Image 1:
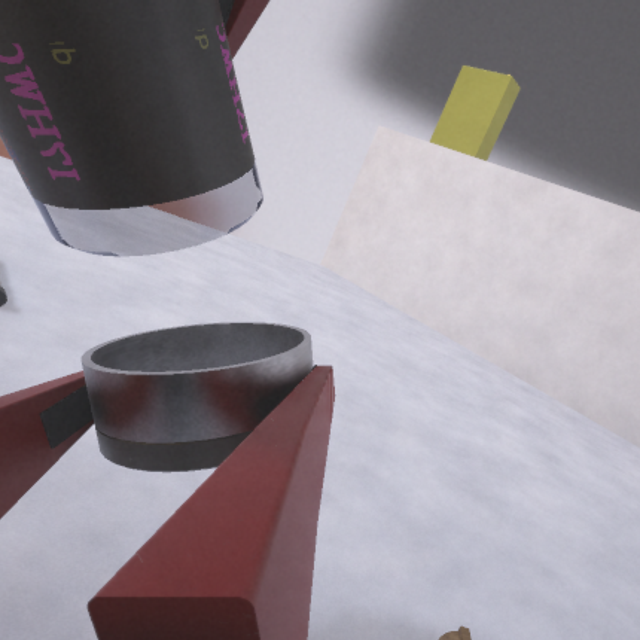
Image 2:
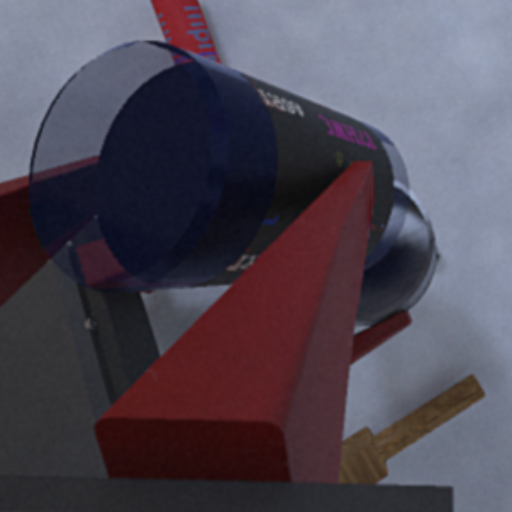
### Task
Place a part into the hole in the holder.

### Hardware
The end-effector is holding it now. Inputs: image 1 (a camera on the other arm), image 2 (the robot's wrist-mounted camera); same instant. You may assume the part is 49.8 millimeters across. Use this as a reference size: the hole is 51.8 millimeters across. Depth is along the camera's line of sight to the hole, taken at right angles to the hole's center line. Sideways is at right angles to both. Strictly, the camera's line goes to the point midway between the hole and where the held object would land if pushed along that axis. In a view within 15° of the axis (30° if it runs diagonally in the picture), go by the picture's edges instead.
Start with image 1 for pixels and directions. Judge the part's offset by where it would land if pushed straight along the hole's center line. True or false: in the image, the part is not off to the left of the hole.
False
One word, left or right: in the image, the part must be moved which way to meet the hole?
right
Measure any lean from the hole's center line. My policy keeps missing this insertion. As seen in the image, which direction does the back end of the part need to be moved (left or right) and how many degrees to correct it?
Right, 10 degrees
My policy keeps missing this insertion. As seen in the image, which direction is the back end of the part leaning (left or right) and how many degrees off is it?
Left, 10 degrees
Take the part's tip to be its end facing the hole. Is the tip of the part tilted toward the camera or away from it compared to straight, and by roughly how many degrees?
Away from the camera, 20°
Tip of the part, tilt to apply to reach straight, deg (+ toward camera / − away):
20°
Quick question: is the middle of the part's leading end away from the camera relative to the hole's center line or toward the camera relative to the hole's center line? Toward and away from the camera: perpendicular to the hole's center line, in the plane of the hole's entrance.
away
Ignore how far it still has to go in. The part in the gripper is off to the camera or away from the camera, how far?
Away from the camera, 7.0 mm.
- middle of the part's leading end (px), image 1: [165, 215]
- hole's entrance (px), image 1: [205, 343]
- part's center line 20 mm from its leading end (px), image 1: [136, 133]
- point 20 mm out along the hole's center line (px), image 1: [195, 268]
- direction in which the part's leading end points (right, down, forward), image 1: [0.01, 0.78, 0.63]
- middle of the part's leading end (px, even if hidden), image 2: [341, 197]
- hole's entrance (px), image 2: [357, 244]
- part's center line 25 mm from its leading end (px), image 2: [291, 189]
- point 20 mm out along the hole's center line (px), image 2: [347, 232]
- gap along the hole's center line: 33.2 mm
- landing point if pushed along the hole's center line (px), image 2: [359, 221]
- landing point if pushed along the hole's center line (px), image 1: [184, 339]
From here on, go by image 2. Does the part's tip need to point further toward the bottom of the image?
Yes
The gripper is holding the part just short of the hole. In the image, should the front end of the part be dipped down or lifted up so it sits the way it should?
down
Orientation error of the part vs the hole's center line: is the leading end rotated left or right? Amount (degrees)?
20 degrees right
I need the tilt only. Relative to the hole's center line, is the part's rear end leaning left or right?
left
